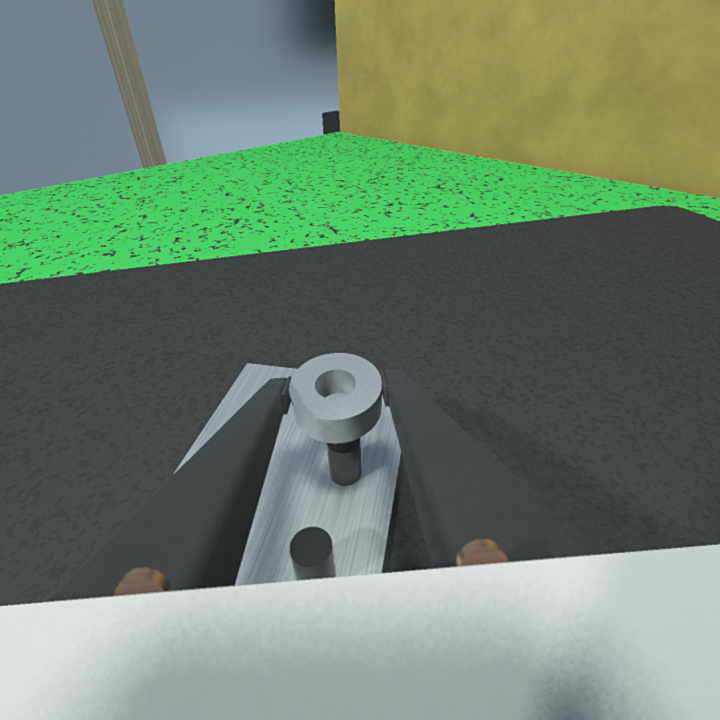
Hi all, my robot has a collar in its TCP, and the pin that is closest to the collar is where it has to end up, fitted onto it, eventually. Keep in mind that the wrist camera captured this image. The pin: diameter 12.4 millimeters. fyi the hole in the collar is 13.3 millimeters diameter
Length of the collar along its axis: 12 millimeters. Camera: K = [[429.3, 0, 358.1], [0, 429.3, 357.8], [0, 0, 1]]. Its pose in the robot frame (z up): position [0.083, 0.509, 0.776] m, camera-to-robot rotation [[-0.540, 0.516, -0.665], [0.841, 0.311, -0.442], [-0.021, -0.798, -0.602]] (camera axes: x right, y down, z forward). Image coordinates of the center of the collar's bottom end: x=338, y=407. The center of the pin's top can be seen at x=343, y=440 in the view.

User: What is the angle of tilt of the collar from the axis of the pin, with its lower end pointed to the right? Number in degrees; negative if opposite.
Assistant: 1
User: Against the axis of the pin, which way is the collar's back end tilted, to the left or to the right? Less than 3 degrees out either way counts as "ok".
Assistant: ok
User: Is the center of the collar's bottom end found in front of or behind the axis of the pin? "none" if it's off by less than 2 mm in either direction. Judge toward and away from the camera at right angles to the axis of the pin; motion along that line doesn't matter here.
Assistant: none
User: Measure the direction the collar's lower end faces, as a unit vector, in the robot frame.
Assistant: [-0.09, -0.04, -1.00]
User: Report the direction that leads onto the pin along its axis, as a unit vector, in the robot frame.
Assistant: [0.00, 0.00, -1.00]
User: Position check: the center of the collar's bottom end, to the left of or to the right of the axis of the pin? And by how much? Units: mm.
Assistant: Left, 1.1 mm
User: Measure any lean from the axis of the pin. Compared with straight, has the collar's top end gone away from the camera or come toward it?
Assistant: Toward
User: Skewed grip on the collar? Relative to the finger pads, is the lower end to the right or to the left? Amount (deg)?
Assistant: 0 degrees
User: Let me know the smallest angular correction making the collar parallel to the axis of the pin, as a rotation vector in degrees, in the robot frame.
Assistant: [2, -5, 0]
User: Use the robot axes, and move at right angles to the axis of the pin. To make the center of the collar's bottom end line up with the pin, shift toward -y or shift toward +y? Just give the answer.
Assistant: +y
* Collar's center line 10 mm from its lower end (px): x=335, y=387
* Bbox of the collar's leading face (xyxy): [294, 376, 381, 443]
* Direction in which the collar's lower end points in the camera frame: [0.04, 0.74, 0.68]
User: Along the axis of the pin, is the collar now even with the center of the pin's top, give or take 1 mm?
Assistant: No
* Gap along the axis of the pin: 16.5 mm
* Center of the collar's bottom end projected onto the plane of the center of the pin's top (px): x=340, y=441
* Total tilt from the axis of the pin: 6 degrees
